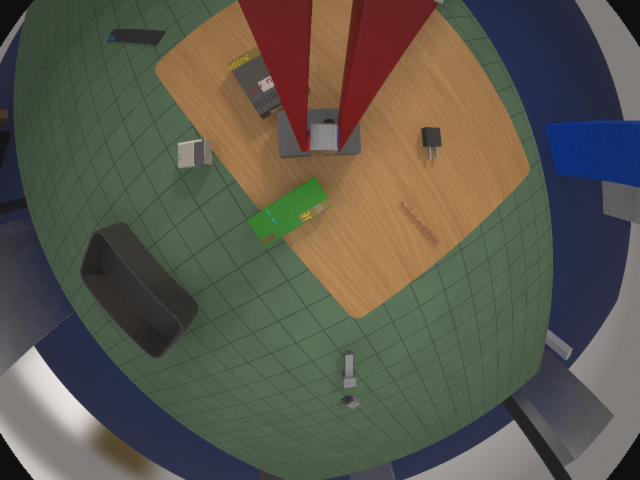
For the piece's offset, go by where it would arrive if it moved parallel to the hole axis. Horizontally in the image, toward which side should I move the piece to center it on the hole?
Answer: The right.
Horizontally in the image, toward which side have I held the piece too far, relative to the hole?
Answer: The left.
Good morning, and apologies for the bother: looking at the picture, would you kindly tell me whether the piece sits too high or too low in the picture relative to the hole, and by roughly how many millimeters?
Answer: Too low, by 23 mm
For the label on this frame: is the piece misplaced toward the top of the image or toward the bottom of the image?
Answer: Bottom
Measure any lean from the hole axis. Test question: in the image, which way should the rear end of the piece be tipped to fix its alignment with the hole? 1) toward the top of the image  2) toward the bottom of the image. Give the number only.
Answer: 2
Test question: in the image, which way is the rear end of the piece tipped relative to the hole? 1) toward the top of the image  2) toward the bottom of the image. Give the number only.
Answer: 1
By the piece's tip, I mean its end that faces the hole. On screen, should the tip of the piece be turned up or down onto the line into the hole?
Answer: up
